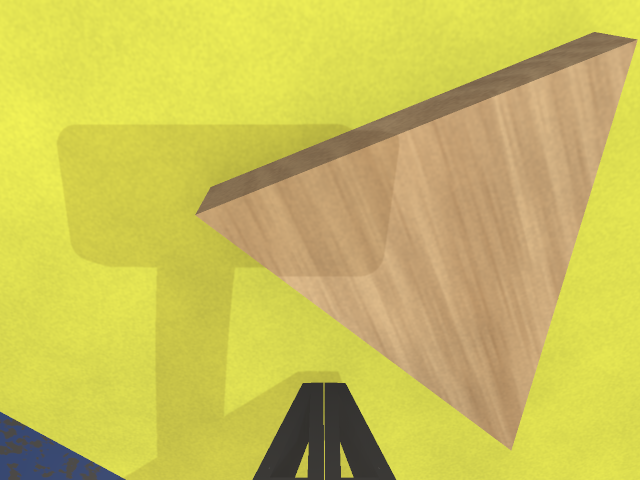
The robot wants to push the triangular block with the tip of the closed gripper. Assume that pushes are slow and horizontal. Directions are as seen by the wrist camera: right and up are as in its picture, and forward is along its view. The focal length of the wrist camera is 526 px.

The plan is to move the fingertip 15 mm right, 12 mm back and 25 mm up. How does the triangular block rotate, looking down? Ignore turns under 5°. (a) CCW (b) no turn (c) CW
b
